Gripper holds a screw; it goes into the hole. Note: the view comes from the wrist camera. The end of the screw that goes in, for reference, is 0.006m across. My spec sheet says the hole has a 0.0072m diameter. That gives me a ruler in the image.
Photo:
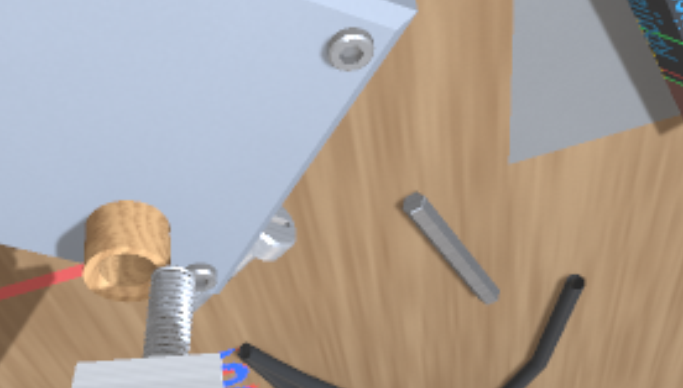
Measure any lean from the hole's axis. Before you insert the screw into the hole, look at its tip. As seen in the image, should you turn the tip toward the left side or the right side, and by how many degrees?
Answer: The left side, 5 degrees
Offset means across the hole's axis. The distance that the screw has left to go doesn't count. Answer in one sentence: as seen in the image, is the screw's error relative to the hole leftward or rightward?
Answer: Its error is rightward.
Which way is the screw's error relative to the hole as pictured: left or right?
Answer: Right
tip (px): (173, 276)
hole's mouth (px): (126, 275)
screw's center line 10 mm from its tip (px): (166, 344)
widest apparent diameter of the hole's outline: 55 px
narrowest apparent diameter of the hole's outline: 34 px
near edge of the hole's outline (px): (126, 258)
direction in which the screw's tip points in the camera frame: [0.09, -0.90, 0.43]
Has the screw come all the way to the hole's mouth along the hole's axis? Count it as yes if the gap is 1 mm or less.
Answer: yes
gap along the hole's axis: 1 mm
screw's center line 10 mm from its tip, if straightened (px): (174, 339)
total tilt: 9°
